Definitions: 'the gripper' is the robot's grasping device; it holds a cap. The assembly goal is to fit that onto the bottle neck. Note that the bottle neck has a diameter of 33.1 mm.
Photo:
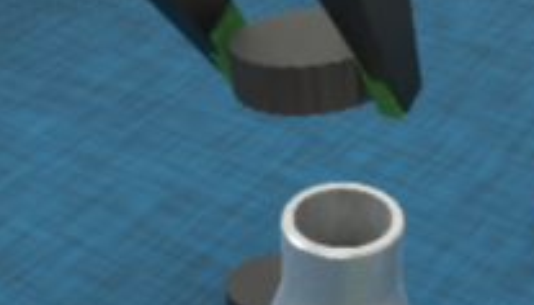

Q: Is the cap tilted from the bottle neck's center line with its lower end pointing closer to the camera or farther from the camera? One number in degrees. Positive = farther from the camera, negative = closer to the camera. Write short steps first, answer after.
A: If it were straight, the cap would be seen about 60° from end-on
It's seen about 69° from end-on
Its upper end leans 69 - 60 = 9° farther from the camera, so its lower end points closer to the camera
Answer: -9
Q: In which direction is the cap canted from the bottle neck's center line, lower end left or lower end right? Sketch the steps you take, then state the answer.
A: Lower end at (312, 83)
10 mm back along its center line: (308, 42)
If it were straight, that would be at (312, 44)
The difference has a component of 3.6 px left
At about 4.26 px/mm, that's 3.6 / 4.26 = 0.8 mm
Its upper end leans asin(0.8 / 10) = 5° that way, so its lower end points right
Answer: right
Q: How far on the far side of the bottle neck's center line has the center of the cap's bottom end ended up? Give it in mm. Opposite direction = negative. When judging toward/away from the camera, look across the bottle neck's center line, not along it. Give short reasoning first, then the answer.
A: Lower end at (312, 83), bottle neck at (342, 217)
Gap along the axis ≈ 40.2 mm
Pushed straight on, it lands at (312, 221)
Its miss has a component of 4.1 px closer to the camera
Scale that way ≈ 2.25 px/mm
Offset = 4.1 / 2.25 = 1.8 mm
Answer: -1.8
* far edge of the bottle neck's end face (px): (342, 183)
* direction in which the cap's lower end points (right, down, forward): [0.09, 0.78, 0.62]
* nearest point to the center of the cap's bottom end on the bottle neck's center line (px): (345, 80)
